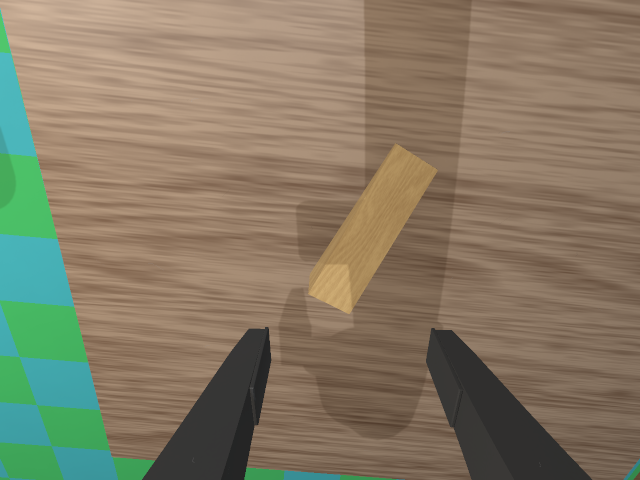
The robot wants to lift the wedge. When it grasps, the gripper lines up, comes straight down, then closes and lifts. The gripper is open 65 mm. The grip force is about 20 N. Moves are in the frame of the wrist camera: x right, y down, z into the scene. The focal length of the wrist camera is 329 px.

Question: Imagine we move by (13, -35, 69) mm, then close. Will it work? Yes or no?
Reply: No

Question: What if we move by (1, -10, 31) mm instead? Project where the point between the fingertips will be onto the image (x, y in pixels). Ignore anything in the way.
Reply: (345, 305)

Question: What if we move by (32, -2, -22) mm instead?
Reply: (448, 357)

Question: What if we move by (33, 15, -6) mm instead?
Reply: (435, 388)

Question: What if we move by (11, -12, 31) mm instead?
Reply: (366, 301)

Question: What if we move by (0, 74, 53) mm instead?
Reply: (340, 444)

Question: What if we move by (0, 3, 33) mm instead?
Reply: (343, 329)

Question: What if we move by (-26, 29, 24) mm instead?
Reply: (291, 388)
